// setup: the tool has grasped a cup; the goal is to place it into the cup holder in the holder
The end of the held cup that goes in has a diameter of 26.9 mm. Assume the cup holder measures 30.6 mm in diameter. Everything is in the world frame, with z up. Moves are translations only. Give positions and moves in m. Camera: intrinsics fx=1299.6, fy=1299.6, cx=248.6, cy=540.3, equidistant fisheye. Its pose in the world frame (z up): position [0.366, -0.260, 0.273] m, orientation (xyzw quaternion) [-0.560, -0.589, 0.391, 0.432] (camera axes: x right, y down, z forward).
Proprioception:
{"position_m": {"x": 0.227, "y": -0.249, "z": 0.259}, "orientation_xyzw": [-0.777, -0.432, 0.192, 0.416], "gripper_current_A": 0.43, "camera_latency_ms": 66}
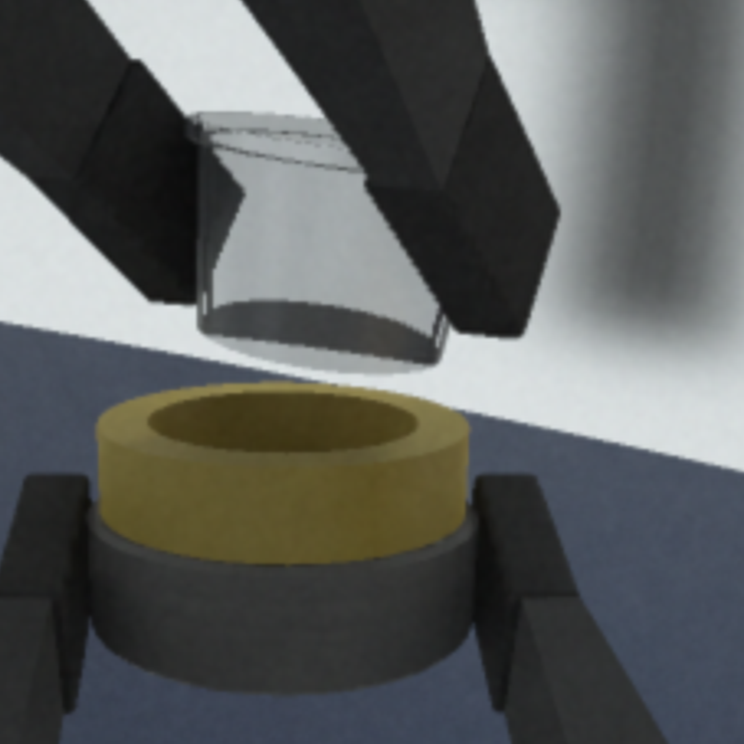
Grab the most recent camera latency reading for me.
66 ms
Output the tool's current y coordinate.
-0.249 m
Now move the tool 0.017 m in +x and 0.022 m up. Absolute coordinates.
{"x": 0.244, "y": -0.249, "z": 0.281}
